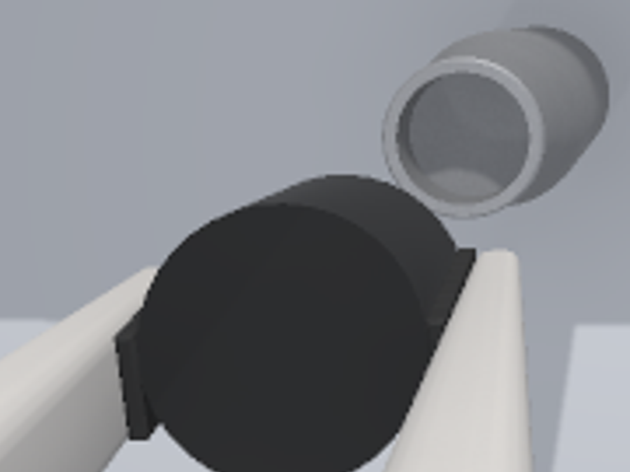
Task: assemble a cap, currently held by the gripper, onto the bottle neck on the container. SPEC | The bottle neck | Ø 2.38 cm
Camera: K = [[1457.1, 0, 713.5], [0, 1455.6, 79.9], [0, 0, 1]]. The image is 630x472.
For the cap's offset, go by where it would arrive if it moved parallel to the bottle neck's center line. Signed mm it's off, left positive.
7 mm

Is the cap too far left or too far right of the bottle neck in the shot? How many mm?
Left, 7 mm

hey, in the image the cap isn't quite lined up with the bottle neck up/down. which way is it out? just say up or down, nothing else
down
